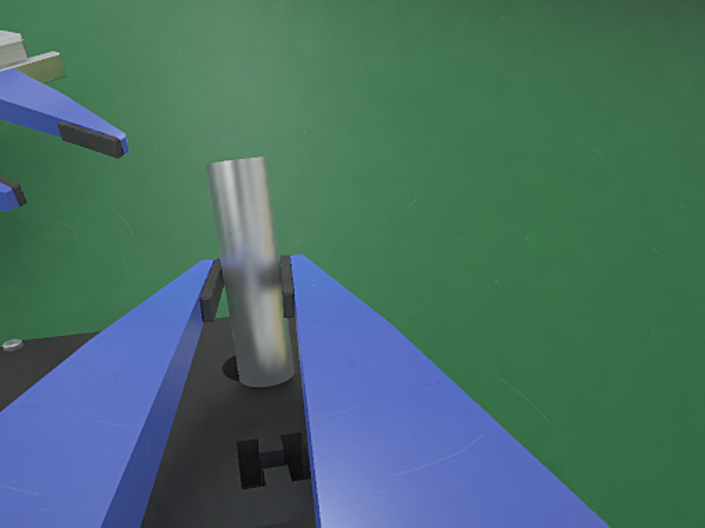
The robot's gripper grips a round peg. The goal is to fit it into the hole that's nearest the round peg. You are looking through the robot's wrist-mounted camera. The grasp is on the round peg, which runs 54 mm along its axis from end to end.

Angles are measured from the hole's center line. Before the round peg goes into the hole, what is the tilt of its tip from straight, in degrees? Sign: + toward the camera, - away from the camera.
+8°

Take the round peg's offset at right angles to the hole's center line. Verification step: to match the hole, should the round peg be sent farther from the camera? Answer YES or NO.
YES

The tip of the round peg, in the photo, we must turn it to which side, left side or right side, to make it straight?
left

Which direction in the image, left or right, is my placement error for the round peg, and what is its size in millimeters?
Right, 3.4 mm

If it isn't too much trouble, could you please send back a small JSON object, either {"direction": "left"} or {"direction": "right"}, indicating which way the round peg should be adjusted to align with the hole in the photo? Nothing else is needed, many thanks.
{"direction": "left"}
